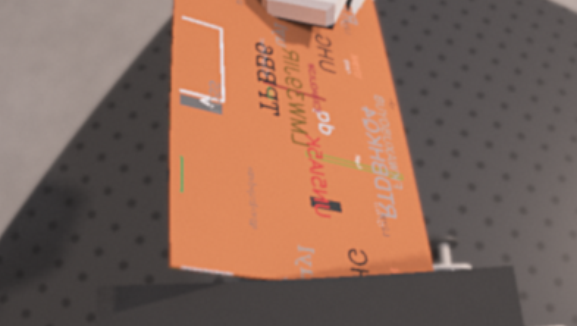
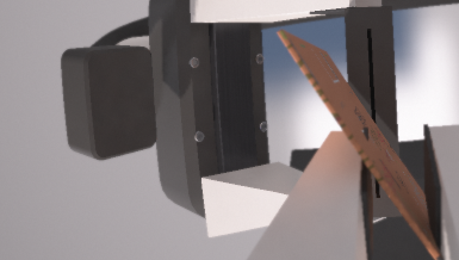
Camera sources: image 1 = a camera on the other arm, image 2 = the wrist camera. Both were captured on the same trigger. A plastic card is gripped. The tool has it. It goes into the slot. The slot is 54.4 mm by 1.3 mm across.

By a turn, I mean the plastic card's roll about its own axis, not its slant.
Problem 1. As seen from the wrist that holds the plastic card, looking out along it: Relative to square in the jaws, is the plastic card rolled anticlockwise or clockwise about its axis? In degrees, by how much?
Anticlockwise, 31 degrees

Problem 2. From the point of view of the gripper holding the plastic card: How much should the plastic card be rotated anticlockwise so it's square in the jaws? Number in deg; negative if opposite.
-31

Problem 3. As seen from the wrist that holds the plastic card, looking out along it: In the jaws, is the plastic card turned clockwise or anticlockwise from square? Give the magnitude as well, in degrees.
Anticlockwise, 31 degrees

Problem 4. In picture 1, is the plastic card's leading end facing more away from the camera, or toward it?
Toward

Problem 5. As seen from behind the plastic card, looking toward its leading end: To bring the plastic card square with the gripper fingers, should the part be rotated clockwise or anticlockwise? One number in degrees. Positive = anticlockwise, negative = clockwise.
-31
